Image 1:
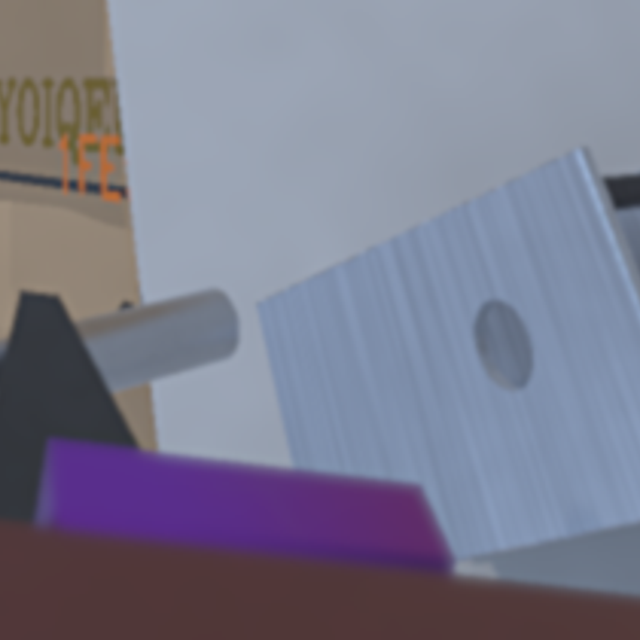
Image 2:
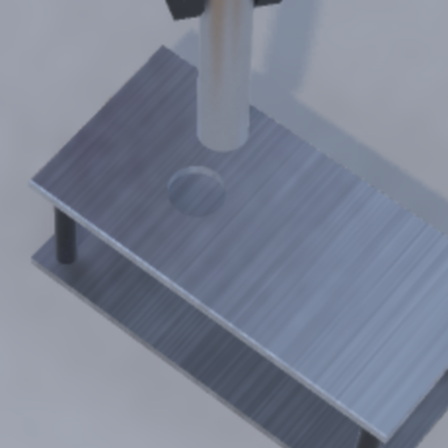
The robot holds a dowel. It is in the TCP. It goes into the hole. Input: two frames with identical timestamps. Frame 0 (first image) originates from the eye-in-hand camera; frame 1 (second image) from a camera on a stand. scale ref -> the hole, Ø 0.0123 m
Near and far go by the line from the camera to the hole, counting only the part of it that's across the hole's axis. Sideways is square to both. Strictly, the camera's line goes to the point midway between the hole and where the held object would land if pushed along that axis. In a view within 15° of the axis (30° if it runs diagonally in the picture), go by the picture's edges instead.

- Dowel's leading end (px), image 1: (224, 321)
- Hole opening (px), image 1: (503, 344)
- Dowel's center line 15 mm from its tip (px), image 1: (148, 342)
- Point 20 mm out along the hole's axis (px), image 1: (406, 361)
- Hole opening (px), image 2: (196, 191)
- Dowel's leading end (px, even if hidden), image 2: (222, 137)
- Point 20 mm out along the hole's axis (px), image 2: (202, 138)
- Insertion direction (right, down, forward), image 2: [0.01, 0.48, 0.88]
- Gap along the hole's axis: 43 mm
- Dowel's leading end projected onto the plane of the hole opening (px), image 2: (209, 253)
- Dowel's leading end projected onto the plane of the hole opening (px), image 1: (437, 292)
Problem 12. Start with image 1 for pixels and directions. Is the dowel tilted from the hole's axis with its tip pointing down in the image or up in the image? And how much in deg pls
5 degrees up
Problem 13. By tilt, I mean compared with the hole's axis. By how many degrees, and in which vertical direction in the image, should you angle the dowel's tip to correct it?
5° down
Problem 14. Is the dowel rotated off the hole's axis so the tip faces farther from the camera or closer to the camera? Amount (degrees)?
8 degrees farther
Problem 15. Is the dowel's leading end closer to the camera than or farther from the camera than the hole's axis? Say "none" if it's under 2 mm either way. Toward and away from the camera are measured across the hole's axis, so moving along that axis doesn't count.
Farther
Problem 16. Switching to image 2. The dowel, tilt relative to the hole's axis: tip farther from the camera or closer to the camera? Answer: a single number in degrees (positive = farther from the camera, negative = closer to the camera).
-9
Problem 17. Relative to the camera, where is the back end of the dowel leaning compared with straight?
Away from the camera
